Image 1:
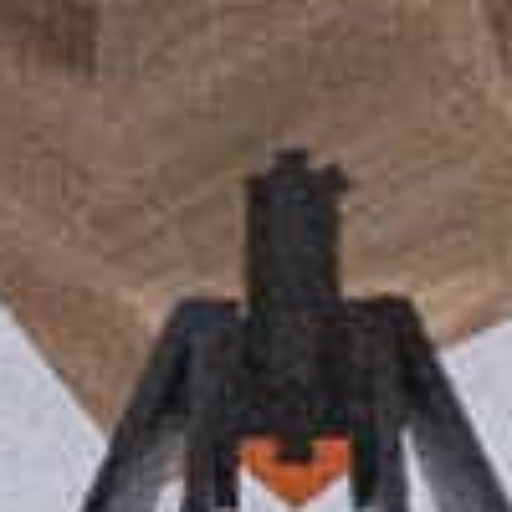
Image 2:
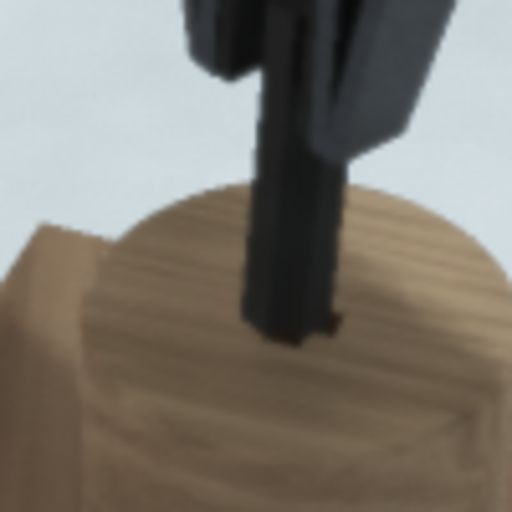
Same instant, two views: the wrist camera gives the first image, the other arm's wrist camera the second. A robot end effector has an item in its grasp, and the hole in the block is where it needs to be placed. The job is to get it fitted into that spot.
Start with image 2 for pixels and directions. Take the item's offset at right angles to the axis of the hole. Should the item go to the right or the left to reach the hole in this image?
The right
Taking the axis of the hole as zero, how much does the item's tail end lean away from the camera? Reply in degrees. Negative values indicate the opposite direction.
-1
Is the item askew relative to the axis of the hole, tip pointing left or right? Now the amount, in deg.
left, 2 degrees
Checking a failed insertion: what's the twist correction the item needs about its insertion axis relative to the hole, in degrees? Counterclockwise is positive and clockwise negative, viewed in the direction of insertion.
29°
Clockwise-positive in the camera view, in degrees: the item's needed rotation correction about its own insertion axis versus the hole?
-29°
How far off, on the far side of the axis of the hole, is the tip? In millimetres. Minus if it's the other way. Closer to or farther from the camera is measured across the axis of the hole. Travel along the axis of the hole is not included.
-3
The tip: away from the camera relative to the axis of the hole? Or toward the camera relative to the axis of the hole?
toward
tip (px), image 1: (291, 188)
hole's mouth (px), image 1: (306, 195)
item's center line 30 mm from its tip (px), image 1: (294, 405)
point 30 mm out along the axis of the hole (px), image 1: (327, 400)
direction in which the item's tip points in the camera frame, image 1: [-0.01, -0.54, 0.84]
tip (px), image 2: (286, 309)
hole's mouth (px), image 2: (295, 315)
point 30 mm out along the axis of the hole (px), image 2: (309, 24)
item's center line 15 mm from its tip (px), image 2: (300, 169)
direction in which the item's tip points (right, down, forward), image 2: [-0.08, 0.78, 0.62]
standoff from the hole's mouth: 3 mm
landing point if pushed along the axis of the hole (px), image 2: (284, 335)
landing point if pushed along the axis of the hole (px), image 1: (289, 171)
